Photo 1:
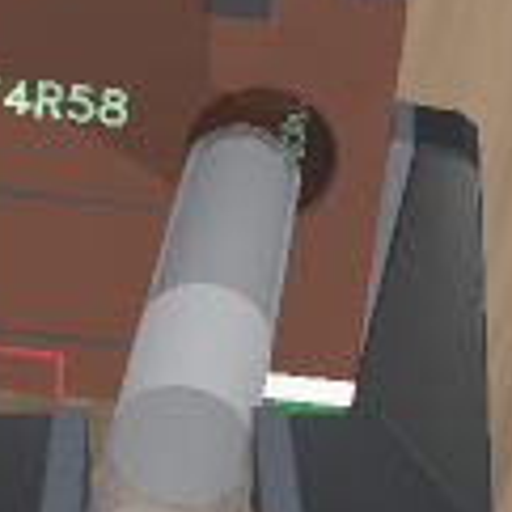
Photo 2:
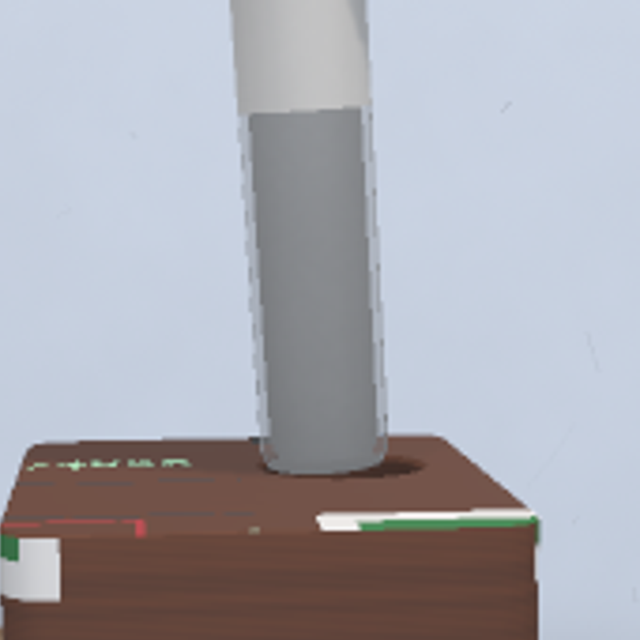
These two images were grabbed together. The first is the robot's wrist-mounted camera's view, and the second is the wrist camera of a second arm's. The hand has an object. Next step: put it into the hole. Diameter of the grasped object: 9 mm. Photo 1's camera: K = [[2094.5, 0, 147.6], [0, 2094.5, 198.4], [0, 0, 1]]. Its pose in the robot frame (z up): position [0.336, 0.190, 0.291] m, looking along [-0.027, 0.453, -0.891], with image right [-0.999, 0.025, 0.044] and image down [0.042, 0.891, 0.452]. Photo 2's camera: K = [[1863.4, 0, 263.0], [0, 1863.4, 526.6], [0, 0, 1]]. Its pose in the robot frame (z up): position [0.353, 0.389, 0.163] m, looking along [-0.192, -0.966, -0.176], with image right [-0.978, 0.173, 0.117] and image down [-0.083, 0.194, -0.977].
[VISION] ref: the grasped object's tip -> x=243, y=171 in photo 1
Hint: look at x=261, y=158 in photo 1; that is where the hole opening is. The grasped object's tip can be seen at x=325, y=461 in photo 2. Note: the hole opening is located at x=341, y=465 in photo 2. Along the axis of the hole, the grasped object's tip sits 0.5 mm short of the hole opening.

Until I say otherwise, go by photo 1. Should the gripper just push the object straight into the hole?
Not yet. Swing the object's rear end 3° right and 3° toward the camera, pivoting on its tip. Shift the object 1 mm right and 1 mm toward the camera. Then push it straight in.
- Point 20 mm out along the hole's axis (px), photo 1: x=250, y=281
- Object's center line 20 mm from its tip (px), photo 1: x=212, y=307
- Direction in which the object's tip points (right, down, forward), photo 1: [0.15, -0.48, 0.86]
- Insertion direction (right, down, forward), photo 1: [0.09, -0.44, 0.89]
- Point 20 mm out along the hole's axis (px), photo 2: x=340, y=179
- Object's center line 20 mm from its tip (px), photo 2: x=308, y=174
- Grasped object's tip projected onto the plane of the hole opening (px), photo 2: x=325, y=468
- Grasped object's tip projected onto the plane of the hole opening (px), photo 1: x=243, y=169

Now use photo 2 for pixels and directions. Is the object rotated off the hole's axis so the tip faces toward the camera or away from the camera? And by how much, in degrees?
Away, 3°

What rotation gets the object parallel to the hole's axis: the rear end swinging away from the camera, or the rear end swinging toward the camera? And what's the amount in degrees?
Away, 3°
